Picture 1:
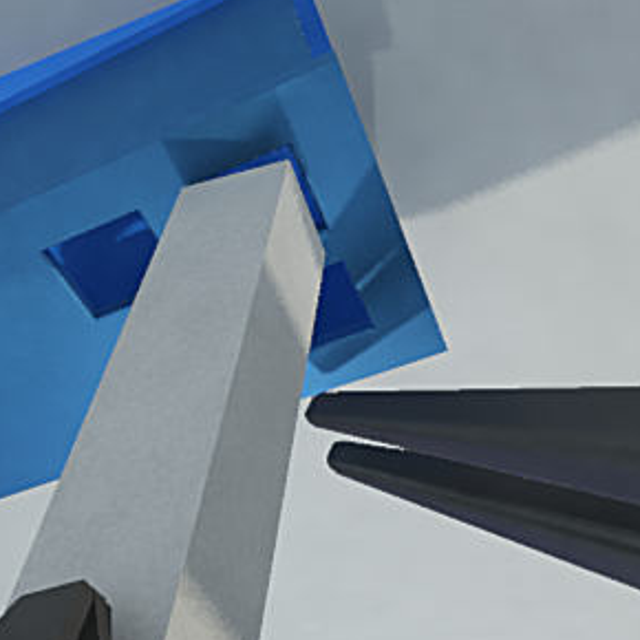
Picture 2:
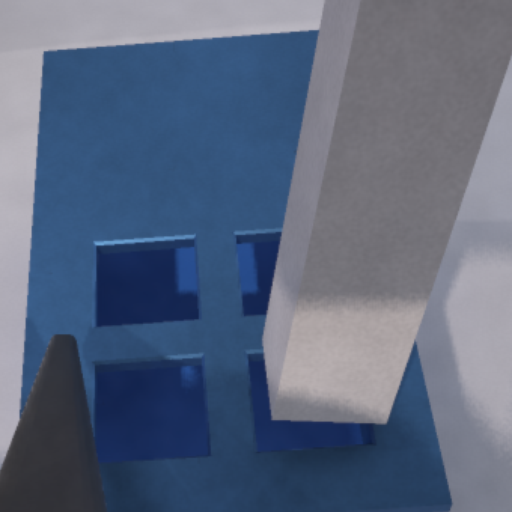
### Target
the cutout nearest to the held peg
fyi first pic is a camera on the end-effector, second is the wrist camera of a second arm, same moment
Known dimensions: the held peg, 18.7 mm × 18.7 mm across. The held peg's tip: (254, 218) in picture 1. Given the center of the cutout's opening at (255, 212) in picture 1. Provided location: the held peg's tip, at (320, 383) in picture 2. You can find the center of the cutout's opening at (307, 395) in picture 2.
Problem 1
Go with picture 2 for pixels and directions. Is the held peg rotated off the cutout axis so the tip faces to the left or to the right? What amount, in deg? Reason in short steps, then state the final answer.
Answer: Tip at (320, 383)
50 mm back along its center line: (387, 122)
If it were straight, that would be at (345, 181)
The difference has a component of 36.6 px to the right
At about 7.92 px/mm, that's 36.6 / 7.92 = 4.6 mm
Its tail end leans asin(4.6 / 50) = 5° that way, so its tip points to the left
=> 5° left
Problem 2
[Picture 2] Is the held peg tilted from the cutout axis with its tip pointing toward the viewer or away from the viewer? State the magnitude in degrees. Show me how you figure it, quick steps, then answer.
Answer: Tip at (320, 383)
50 mm back along its center line: (387, 122)
If it were straight, that would be at (345, 181)
The difference has a component of 73.0 px away from the viewer
At about 5.65 px/mm, that's 73.0 / 5.65 = 12.9 mm
Its tail end leans asin(12.9 / 50) = 15° that way, so its tip points toward the viewer
=> 15° toward
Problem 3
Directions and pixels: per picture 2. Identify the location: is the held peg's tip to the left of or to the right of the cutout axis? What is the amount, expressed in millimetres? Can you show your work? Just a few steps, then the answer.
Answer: Tip at (320, 383), cutout at (307, 395)
Gap along the axis ≈ 4.2 mm
Pushed straight in, it lands at (319, 395)
Its miss has a component of 11.5 px to the right
Scale that way ≈ 5.82 px/mm
Offset = 11.5 / 5.82 = 2.0 mm
=> 2.0 mm right
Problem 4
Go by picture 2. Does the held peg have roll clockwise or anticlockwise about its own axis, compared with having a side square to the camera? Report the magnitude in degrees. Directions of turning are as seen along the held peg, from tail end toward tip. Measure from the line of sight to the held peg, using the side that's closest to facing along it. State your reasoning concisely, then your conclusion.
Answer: Across its tip, its midline runs from (270, 381) to (370, 385)
Square to the camera, that would run from (271, 370) to (370, 396)
So it's rolled about 18° anticlockwise
=> 18° anticlockwise
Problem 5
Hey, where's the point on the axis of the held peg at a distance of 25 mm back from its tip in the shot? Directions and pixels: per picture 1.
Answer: (227, 313)
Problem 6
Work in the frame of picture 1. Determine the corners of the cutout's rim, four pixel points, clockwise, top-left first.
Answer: (181, 192), (288, 146), (327, 230), (226, 270)
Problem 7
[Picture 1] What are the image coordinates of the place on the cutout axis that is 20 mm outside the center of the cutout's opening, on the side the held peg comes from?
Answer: (270, 288)
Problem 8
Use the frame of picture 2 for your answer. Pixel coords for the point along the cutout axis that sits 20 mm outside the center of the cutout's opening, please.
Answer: (314, 332)
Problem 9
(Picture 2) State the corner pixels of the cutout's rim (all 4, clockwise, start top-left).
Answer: (247, 352), (355, 344), (372, 442), (257, 450)
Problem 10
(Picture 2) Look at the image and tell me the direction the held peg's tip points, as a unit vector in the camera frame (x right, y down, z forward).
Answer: [-0.08, 0.74, 0.67]
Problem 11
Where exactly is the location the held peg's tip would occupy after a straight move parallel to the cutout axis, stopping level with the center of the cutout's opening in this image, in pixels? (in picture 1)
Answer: (251, 203)
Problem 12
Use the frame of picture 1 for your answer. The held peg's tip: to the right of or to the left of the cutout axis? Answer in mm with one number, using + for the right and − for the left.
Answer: -0.4
